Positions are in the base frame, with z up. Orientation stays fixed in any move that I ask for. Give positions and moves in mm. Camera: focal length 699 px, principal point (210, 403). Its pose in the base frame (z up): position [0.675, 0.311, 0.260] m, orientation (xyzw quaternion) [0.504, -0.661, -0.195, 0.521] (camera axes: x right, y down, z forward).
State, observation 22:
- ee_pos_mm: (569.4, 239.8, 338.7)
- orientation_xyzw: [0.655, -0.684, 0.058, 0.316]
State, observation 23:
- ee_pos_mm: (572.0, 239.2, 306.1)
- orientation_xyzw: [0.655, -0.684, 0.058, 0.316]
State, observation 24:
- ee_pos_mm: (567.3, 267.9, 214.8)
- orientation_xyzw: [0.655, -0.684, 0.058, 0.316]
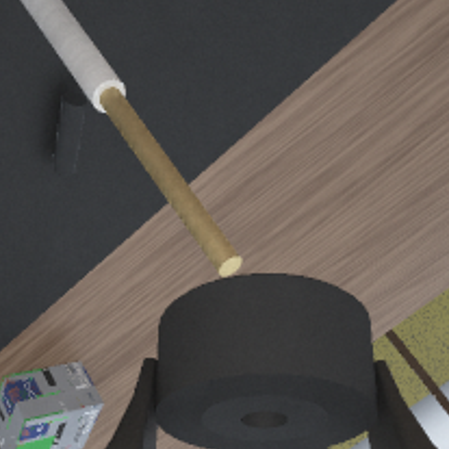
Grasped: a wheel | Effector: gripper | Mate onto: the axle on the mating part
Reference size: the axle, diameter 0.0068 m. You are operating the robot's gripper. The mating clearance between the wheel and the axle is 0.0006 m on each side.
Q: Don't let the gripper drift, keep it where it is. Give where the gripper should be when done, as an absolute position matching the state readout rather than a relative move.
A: (567.3, 267.9, 214.8)
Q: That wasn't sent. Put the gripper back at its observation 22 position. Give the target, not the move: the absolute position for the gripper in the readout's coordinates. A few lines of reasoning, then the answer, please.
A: Now at (567.3, 267.9, 214.8)
Move by (2.1, -28.1, 123.9)
x: 567.3 + 2.1 = 569.4
y: 267.9 - 28.1 = 239.8
z: 214.8 + 123.9 = 338.7
Answer: (569.4, 239.8, 338.7)
